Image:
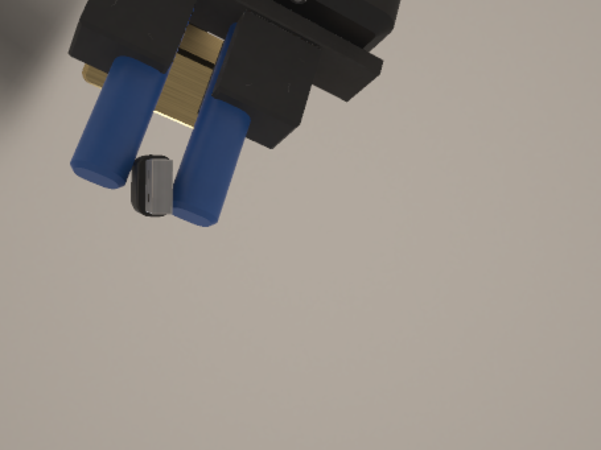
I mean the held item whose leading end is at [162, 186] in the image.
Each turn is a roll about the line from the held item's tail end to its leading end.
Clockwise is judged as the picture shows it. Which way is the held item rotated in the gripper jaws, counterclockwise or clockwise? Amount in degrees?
22 degrees counterclockwise
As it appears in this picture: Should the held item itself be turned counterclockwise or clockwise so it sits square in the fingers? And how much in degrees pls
22 degrees clockwise
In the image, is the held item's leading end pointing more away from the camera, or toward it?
toward
